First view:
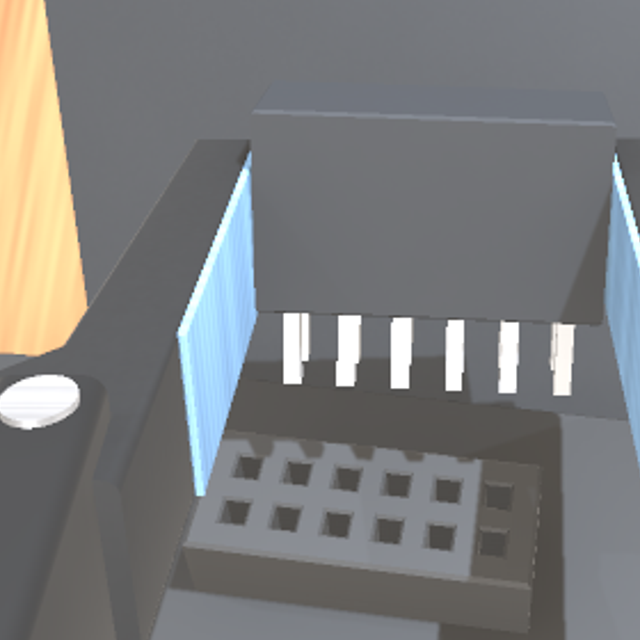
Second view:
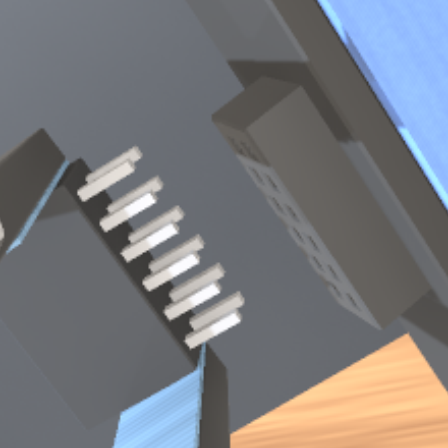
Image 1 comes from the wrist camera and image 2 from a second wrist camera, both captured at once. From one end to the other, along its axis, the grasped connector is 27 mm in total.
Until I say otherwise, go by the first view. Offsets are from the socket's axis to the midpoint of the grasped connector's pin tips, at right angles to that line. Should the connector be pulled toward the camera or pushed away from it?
pulled

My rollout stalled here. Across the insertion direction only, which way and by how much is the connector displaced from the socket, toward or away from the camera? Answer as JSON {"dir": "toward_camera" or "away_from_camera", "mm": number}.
{"dir": "away_from_camera", "mm": 6.7}

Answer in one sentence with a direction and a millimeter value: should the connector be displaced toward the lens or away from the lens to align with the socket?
It should be displaced 6.7 mm toward the lens.

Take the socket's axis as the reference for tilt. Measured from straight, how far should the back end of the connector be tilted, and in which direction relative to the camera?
25°, toward the camera

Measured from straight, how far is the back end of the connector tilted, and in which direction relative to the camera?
25°, away from the camera

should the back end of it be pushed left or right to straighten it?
left

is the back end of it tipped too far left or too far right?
right

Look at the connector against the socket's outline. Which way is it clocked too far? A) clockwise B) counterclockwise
B

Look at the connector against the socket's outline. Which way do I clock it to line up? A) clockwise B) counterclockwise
A

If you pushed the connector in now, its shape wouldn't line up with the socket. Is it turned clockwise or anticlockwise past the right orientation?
It's turned anticlockwise past it.

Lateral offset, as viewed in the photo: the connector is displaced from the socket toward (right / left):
Right

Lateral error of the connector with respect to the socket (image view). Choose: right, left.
Right
